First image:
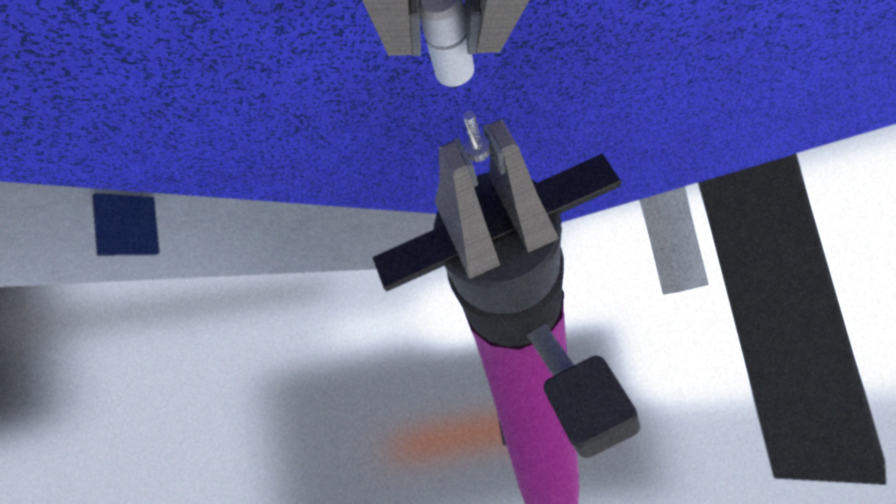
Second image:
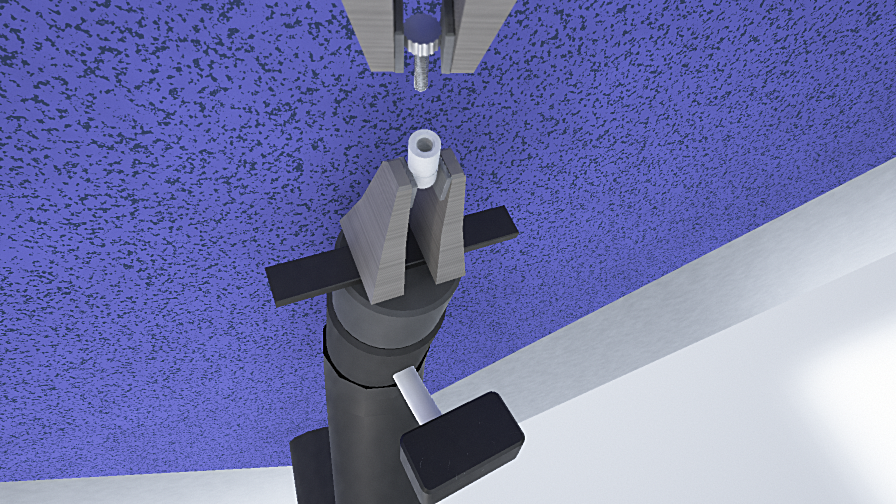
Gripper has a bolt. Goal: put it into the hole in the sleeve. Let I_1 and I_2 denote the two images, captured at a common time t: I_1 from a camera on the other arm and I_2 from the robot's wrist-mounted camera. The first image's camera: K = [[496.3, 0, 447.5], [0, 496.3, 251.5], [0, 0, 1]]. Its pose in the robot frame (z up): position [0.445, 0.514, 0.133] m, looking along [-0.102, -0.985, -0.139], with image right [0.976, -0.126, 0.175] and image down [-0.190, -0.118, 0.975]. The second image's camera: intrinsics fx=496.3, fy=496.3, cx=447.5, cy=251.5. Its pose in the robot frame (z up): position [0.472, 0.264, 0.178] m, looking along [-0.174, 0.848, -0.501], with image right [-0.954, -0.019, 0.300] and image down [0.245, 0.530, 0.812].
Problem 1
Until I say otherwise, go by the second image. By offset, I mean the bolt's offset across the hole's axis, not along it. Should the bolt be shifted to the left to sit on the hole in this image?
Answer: No
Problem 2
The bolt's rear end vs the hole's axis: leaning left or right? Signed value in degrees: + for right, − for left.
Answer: -1
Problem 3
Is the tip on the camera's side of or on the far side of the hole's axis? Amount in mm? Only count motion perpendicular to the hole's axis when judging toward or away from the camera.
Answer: Far side, 3.1 mm
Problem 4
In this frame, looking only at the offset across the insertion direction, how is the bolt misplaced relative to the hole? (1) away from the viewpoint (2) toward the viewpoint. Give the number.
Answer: 1
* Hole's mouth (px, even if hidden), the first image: (454, 70)
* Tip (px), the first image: (469, 115)
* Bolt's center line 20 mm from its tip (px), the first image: (477, 148)
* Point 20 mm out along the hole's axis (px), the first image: (464, 114)
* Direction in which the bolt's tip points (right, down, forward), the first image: [-0.19, -0.34, -0.92]
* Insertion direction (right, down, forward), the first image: [-0.17, -0.36, -0.92]
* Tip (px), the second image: (420, 85)
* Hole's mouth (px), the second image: (424, 143)
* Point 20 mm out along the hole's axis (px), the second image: (428, 108)
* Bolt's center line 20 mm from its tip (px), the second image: (422, 34)
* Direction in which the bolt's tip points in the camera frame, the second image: [-0.07, 0.31, 0.95]
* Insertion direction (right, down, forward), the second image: [-0.09, 0.31, 0.95]
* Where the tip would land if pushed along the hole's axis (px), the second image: (417, 134)
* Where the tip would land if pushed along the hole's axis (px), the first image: (457, 58)
